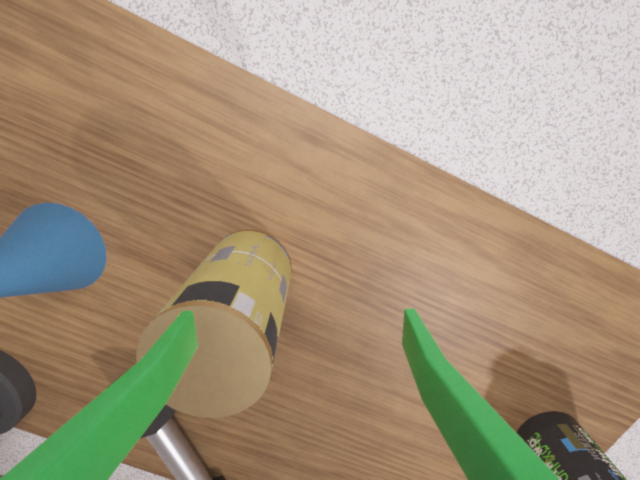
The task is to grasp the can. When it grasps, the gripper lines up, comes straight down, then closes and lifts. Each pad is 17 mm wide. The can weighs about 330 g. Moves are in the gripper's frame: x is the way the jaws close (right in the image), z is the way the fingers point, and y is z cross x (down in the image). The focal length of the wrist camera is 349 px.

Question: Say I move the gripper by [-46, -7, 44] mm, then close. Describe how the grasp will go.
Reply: The fingers miss it, and close on air.

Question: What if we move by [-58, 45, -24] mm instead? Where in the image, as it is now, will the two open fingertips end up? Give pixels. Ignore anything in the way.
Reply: [32, 471] and [251, 470]

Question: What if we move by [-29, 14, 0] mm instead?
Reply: [129, 360] and [328, 359]

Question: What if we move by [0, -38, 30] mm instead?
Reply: [208, 216] and [393, 214]

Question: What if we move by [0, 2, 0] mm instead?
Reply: [196, 333] and [402, 331]
